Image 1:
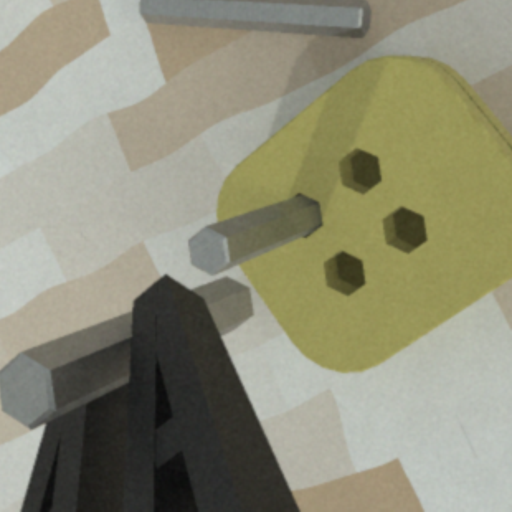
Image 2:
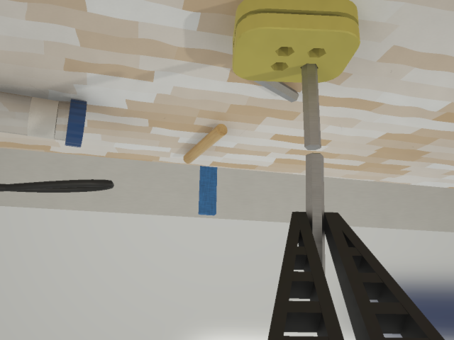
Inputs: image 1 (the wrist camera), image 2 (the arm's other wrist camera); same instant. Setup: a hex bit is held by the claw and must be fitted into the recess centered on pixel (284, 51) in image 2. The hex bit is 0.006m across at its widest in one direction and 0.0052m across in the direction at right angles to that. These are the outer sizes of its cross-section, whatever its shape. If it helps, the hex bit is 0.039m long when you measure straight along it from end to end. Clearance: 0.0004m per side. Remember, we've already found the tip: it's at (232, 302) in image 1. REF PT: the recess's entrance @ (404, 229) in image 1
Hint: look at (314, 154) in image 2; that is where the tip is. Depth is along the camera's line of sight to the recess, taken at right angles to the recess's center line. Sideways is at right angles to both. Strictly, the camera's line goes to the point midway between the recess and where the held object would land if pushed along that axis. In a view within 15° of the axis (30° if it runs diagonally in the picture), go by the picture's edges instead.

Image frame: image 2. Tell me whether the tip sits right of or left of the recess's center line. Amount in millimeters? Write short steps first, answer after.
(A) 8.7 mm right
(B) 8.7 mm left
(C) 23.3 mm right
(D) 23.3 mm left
Tip at (314, 154), recess at (284, 51)
Gap along the axis ≈ 36.5 mm
Pushed straight in, it lands at (310, 57)
Its miss has a component of 25.1 px right
Scale that way ≈ 2.88 px/mm
Offset = 25.1 / 2.88 = 8.7 mm
Answer: A
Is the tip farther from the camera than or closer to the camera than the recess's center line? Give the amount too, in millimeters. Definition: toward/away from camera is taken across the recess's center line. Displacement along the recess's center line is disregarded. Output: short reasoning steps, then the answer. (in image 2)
Image 2: tip at (314, 154), recess at (284, 51)
Image 1: tip at (232, 302), recess at (404, 229)
Let g be the gap along the axis, d the offset away from image 2's camera, and s the offset to the right in image 2
s ≈ 8.7 mm
In image 2 it looks 34.0 mm out along the axis: 0.85 g + 0.52 d - 0.02 s = 34.0
In image 1 it looks -2.4 mm across the axis (down is positive): -0.94 d + 0.34 s = -2.4
Solving: g = 36.7 mm, d = 5.7 mm
Answer: farther, 5.7 mm
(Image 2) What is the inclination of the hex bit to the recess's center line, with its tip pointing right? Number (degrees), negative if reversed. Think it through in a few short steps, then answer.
Tip at (314, 154)
20 mm back along its center line: (315, 214)
If it were straight, that would be at (317, 214)
The difference has a component of 2.2 px left
At about 3.18 px/mm, that's 2.2 / 3.18 = 0.7 mm
Its rear end leans asin(0.7 / 20) = 2° that way, so its tip points right
Answer: +2
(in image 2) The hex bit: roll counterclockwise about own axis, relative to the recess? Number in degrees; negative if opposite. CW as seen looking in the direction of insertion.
+2
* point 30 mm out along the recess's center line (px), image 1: (334, 269)
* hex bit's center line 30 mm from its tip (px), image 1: (86, 364)
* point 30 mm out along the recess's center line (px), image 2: (287, 131)
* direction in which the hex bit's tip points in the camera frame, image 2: [0.05, -0.97, 0.25]
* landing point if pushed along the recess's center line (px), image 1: (337, 248)
